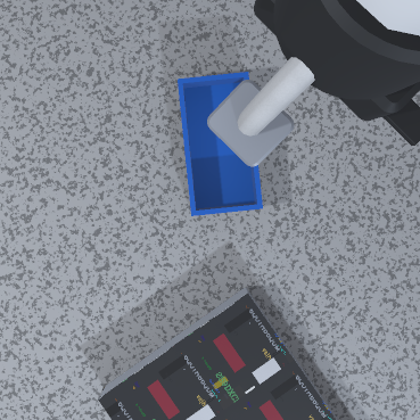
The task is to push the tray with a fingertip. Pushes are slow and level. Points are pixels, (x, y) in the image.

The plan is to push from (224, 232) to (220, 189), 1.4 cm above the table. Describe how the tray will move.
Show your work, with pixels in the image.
In the image, it goes mostly up.
The center of mass is at (219, 144).
The push's line passes through the center of mass.
Pushing up, through the center of mass, slides it with almost no turn.
Answer: It slides along with almost no turn.
